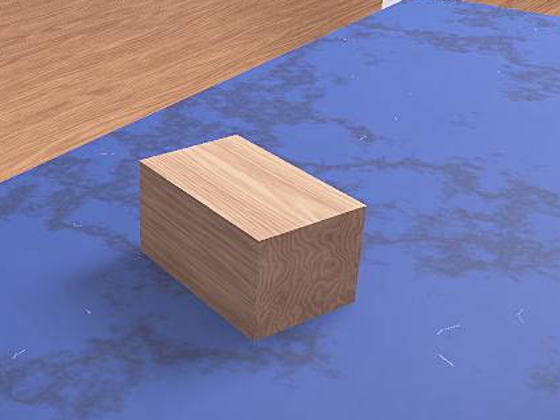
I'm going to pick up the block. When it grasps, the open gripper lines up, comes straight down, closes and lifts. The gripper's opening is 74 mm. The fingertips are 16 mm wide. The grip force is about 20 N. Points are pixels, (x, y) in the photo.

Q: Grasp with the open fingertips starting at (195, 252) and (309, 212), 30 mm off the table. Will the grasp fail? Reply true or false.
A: false
